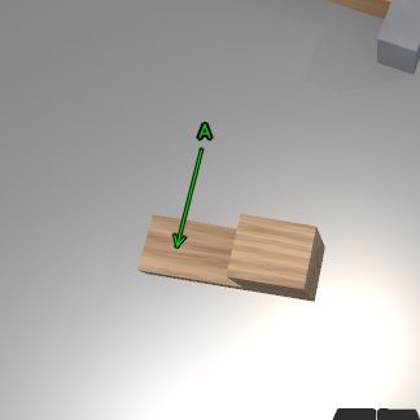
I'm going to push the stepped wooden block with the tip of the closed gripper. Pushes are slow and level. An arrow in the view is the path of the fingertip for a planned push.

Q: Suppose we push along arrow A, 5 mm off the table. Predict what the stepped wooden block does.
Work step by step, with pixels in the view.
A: The push goes from (201, 149) to (177, 246).
In the view, it goes mostly down.
The center of mass is at (257, 258). Projected to the push's height, it's at (262, 263).
The push's line passes left of the center of mass.
Pushing down, left of the center of mass, turns it counterclockwise.
Answer: It slides, and turns counterclockwise by about 30° (seen from above).
